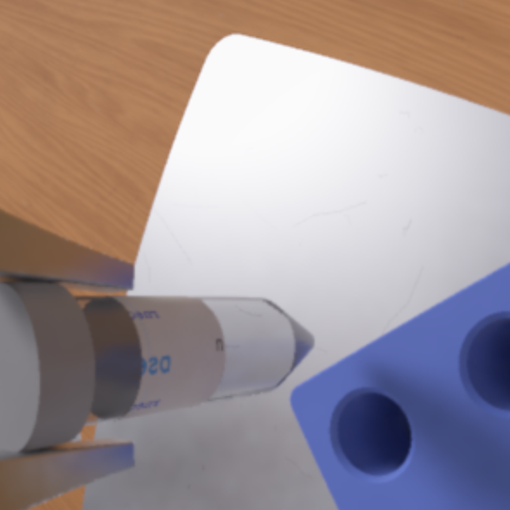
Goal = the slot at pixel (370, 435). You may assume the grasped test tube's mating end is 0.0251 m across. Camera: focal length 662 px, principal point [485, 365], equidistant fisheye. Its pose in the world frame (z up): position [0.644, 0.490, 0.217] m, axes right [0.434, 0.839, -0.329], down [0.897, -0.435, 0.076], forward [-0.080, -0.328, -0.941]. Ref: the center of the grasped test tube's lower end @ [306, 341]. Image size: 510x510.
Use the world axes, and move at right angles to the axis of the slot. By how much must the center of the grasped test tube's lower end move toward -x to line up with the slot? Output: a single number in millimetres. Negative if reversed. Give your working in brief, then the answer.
Move toward the bottom of the picture ≈ 30.8 mm, along [0.97, -0.26, 0.00]
Move further from the camera ≈ -7.8 mm, along [-0.26, -0.97, 0.00]
x: 30.8 × 0.97 + -7.8 × -0.26 = 31.9 mm
=> -31.9

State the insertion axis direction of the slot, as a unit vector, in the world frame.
[0.00, 0.00, -1.00]

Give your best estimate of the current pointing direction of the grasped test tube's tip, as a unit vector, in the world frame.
[0.00, 0.01, -1.00]

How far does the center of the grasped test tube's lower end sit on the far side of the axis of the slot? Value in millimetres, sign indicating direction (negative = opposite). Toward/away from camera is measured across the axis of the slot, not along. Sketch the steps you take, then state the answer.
Tip at [306, 341], slot at [370, 435]
Gap along the axis ≈ 12.3 mm
Pushed straight in, it lands at [328, 339]
Its miss has a component of 21.9 px further from the camera
Scale that way ≈ 2.81 px/mm
Offset = 21.9 / 2.81 = 7.8 mm
=> 7.8

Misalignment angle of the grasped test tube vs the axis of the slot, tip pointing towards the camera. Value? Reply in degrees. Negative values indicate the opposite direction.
1

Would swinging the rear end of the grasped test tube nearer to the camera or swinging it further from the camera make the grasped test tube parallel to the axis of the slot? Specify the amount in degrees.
nearer, 1°

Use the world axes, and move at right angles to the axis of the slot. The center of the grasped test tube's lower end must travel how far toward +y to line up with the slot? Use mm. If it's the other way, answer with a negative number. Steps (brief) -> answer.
Move toward the bottom of the picture ≈ 30.8 mm, along [0.97, -0.26, 0.00]
Move further from the camera ≈ -7.8 mm, along [-0.26, -0.97, 0.00]
y: 30.8 × -0.26 + -7.8 × -0.97 = -0.4 mm
=> -0.4

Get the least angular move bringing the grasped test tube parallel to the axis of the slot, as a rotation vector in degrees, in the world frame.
[-1, 0, 0]
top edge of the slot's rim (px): [361, 393]
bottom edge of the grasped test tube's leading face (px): [308, 352]
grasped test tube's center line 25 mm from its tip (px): [250, 346]
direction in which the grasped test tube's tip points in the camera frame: [0.34, -0.08, 0.94]
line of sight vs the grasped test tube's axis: 36°
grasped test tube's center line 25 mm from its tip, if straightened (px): [251, 346]
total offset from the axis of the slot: 31.8 mm
